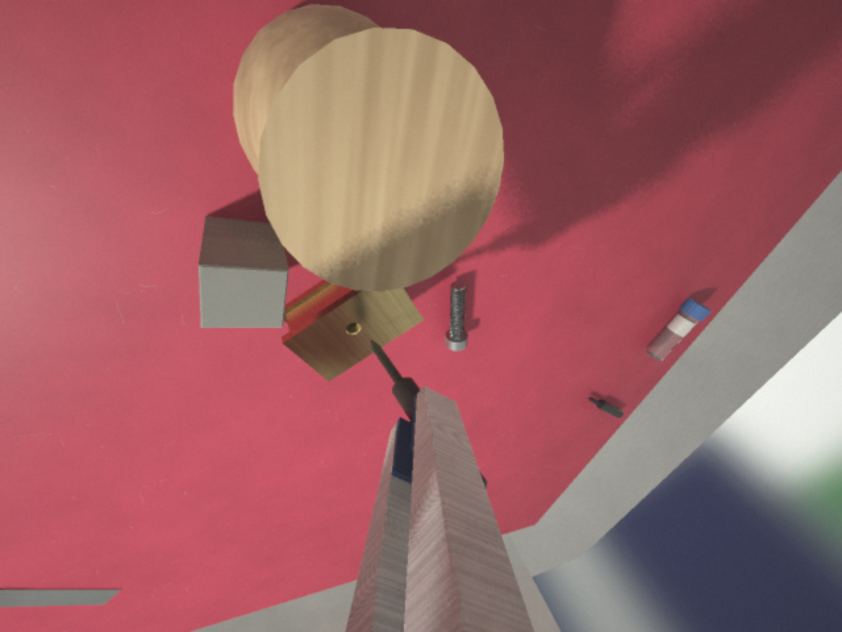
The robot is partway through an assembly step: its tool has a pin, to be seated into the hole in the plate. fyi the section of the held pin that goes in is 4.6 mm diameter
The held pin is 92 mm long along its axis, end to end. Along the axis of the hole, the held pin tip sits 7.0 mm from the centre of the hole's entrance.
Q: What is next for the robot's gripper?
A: Tilt the pin's rear end 8° left and 2° toward the camera, pivoting on its leading end. Shift the pin 6.0 mm left and 5.5 mm toward the camera. Then slide it straight in.
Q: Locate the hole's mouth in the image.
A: [353, 328]
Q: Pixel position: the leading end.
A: [370, 339]
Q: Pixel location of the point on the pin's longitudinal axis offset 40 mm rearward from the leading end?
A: [407, 393]
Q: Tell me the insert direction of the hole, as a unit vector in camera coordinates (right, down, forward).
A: [-0.37, -0.58, 0.73]
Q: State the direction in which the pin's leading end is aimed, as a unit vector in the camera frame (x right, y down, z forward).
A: [-0.50, -0.55, 0.67]
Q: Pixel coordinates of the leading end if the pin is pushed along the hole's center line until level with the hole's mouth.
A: [367, 331]
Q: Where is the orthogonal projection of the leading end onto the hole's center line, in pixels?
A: [356, 337]
